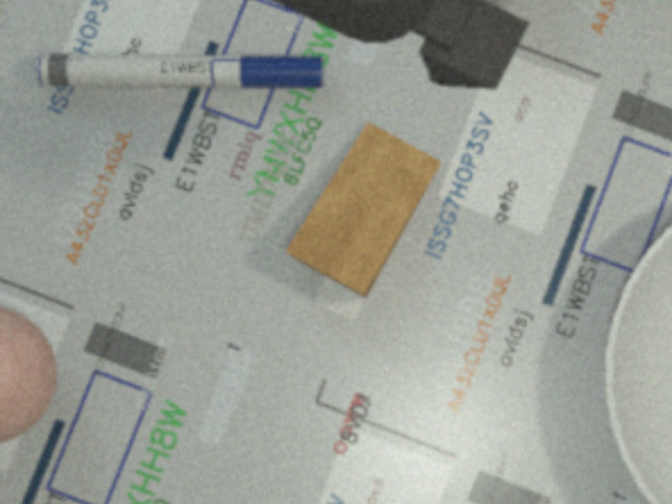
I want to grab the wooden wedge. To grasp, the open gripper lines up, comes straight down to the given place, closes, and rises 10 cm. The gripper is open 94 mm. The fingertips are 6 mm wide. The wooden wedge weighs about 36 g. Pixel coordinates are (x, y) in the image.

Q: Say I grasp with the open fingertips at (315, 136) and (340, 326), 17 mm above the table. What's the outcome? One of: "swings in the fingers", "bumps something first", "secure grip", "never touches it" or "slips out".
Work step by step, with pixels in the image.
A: Way in: clear.
The fingers overlap it by 16 mm from their tips.
They meet a corner or a slope.
That's too steep for friction to hold.
Answer: slips out
